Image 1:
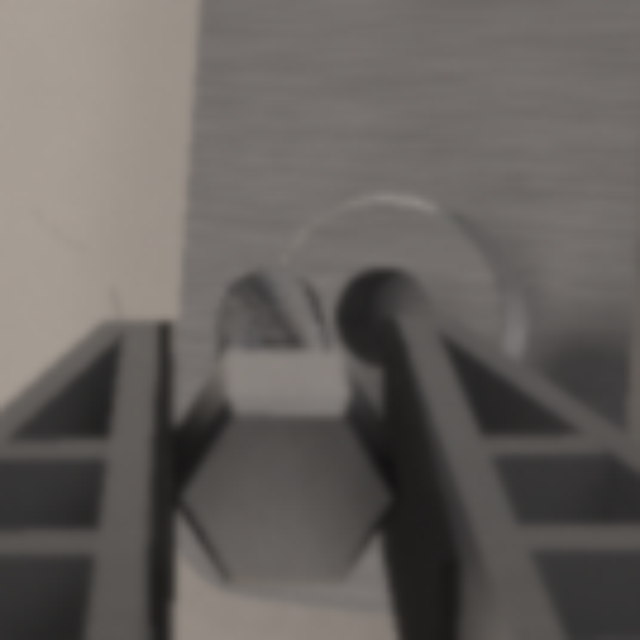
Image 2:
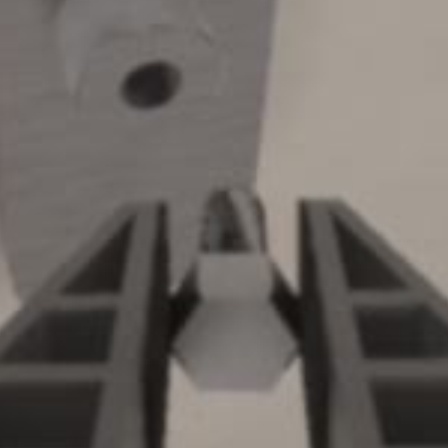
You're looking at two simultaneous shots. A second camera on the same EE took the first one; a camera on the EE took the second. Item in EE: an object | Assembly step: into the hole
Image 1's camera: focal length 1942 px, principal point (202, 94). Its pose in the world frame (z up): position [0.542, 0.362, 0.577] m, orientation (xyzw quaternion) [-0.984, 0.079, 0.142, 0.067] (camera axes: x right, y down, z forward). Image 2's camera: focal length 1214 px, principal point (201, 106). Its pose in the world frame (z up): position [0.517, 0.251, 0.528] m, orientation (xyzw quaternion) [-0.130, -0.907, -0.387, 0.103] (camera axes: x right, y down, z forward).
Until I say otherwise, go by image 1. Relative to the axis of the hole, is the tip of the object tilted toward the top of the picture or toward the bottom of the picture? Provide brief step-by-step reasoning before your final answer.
Tip at (268, 314)
20 mm back along its center line: (280, 433)
If it were straight, that would be at (188, 313)
The difference has a component of 120.3 px toward the bottom of the picture
At about 15.77 px/mm, that's 120.3 / 15.77 = 7.6 mm
Its back end leans asin(7.6 / 20) = 22° that way, so its tip points toward the top of the picture
=> up
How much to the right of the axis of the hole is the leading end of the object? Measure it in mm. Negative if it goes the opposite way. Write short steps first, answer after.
Tip at (268, 314), hole at (384, 317)
Gap along the axis ≈ 23.7 mm
Pushed straight in, it lands at (340, 314)
Its miss has a component of 43.7 px left
Scale that way ≈ 11.51 px/mm
Offset = 43.7 / 11.51 = 3.8 mm
=> -3.8
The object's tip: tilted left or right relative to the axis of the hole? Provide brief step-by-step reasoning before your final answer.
Tip at (268, 314)
20 mm back along its center line: (280, 433)
If it were straight, that would be at (188, 313)
The difference has a component of 81.9 px right
At about 15.02 px/mm, that's 81.9 / 15.02 = 5.5 mm
Its back end leans asin(5.5 / 20) = 16° that way, so its tip points left
=> left
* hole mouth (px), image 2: (151, 86)
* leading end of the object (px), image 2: (232, 211)
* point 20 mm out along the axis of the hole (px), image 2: (193, 194)
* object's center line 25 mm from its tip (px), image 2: (234, 325)
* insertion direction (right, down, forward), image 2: [-0.29, -0.68, 0.68]
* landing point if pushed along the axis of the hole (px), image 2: (178, 81)
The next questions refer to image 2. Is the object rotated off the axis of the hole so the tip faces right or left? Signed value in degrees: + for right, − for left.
10
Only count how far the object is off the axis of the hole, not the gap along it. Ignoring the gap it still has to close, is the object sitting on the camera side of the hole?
No
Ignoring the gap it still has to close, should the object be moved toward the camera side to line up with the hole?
Yes
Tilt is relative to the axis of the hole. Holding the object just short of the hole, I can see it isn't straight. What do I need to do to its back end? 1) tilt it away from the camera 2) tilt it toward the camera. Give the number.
1
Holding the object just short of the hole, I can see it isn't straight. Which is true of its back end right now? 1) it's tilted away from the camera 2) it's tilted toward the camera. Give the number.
2
